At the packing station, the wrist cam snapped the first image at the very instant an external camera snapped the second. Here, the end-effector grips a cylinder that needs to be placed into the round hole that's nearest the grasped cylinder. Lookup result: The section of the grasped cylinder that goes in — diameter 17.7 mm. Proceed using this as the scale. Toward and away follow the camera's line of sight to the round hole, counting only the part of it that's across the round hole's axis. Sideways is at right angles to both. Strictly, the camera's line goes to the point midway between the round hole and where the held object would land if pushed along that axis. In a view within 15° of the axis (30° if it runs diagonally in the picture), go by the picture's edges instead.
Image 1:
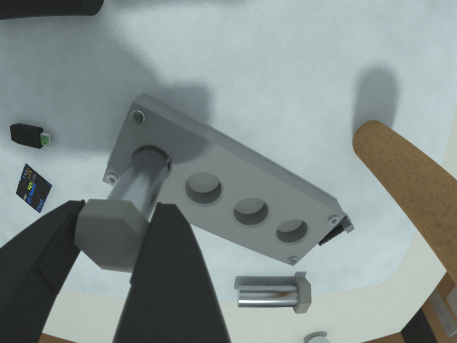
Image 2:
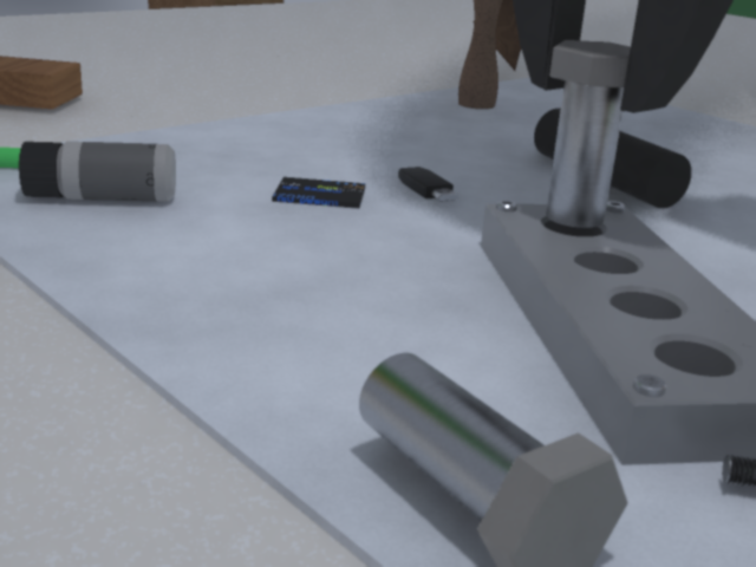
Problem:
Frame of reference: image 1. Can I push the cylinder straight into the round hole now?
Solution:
Yes. It's lined up and straight, so slide it straight in.
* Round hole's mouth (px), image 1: [151, 164]
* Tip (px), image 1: [149, 167]
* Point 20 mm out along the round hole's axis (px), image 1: [138, 187]
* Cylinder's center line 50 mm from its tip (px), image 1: [111, 244]
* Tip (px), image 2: [574, 217]
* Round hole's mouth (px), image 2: [573, 225]
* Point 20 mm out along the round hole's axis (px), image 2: [583, 162]
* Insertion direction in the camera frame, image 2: [-0.06, 0.91, 0.40]
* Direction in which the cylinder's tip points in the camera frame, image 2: [-0.06, 0.91, 0.41]
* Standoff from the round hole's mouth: 2.5 mm
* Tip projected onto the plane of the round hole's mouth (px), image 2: [573, 224]
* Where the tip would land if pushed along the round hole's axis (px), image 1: [151, 164]
